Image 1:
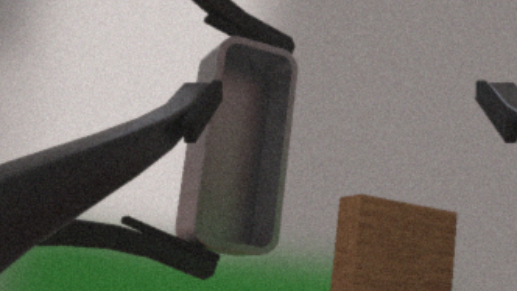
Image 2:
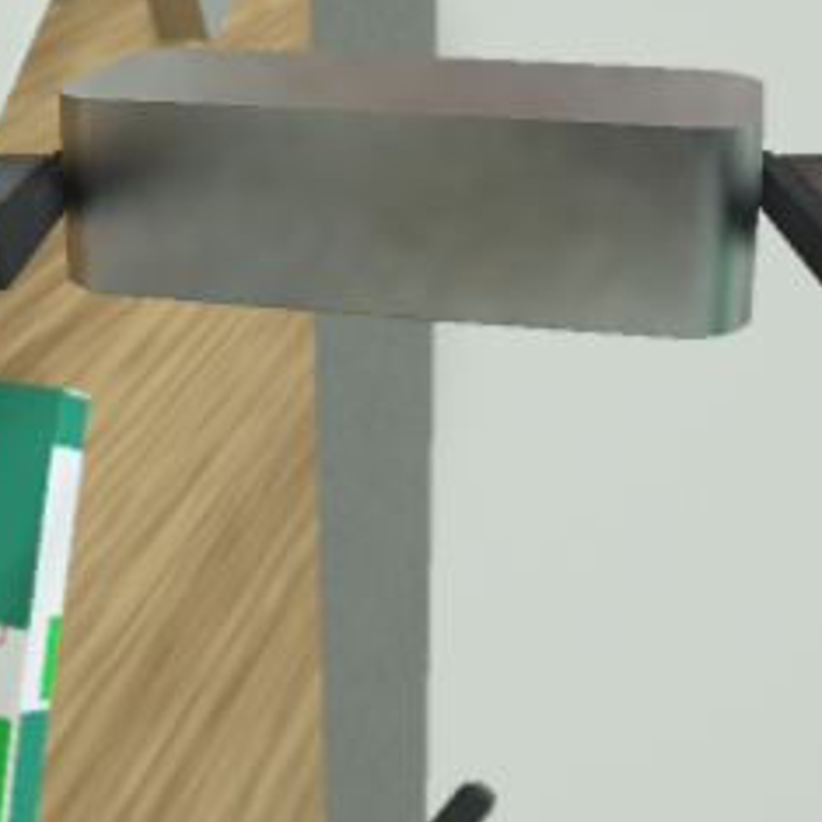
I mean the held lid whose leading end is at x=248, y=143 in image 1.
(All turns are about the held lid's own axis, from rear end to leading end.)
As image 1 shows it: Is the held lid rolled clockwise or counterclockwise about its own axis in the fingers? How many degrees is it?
Counterclockwise, 13.1°

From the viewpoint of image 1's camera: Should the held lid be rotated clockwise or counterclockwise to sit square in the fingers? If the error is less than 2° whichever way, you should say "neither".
Clockwise
